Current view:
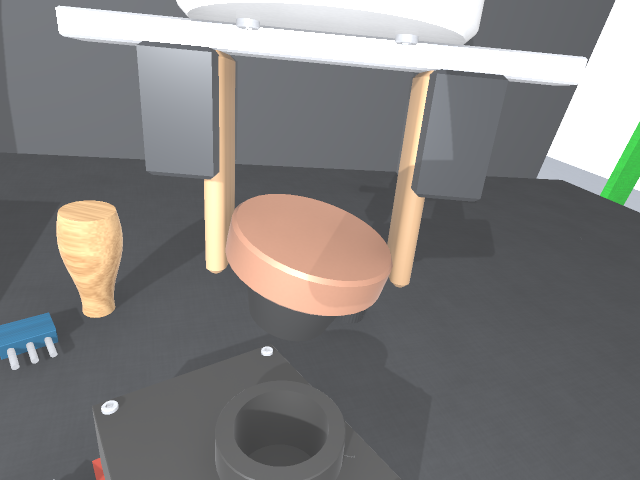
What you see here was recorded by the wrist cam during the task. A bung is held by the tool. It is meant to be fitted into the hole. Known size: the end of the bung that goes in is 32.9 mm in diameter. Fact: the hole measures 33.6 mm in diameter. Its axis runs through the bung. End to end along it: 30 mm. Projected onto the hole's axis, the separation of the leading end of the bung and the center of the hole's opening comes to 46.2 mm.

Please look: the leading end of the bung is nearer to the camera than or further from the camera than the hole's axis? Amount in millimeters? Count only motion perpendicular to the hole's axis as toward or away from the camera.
Nearer, 0.2 mm
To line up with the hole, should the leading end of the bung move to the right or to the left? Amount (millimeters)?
0.0 mm
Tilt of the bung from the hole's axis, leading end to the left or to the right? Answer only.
Left
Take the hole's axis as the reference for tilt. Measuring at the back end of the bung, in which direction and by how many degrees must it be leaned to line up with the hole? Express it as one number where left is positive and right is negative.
+12°
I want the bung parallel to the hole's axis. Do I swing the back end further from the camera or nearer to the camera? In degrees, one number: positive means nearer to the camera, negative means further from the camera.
-9
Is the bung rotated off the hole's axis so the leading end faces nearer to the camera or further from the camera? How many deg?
Further, 9 degrees
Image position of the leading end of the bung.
[288, 311]
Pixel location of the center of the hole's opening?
[281, 424]
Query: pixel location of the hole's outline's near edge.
[279, 466]
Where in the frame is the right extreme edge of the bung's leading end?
[326, 319]
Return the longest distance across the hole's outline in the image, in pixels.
96 px
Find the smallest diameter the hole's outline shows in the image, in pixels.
76 px
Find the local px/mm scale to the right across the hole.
2.8
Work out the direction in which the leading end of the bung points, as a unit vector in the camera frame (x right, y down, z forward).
[-0.30, 0.83, 0.47]
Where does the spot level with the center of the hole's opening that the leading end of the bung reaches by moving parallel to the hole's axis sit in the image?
[281, 424]
